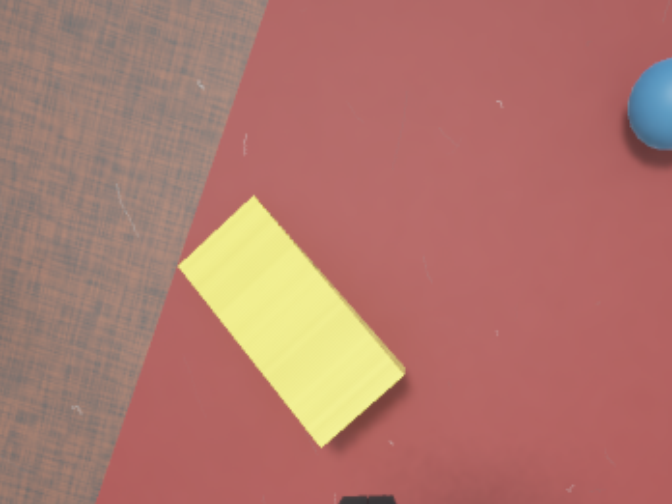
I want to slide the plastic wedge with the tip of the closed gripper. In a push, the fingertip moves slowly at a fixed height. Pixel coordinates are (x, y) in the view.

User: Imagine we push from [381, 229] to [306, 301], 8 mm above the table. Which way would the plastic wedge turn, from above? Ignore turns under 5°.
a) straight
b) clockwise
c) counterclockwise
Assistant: c
